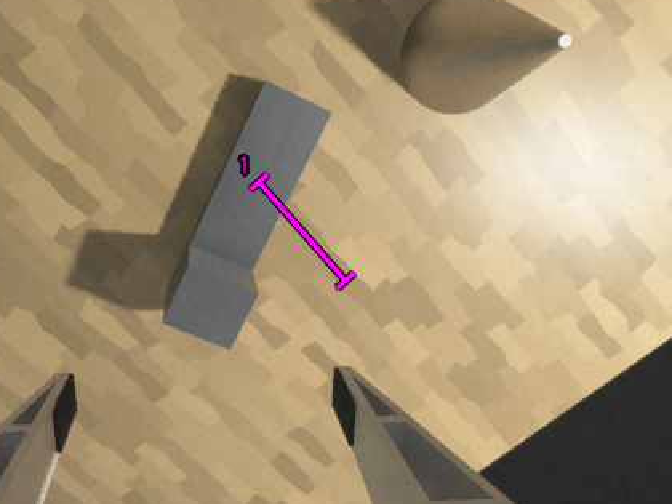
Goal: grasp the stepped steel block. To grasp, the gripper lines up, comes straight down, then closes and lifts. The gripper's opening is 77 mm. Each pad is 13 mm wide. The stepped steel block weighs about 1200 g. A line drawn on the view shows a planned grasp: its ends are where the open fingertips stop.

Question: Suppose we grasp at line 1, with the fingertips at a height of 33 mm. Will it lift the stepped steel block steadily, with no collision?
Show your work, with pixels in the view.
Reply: Open fingertips: (259, 182) and (345, 280)
Way in: clear.
Between the pads: nothing. They close 15 mm short of it.
Answer: No
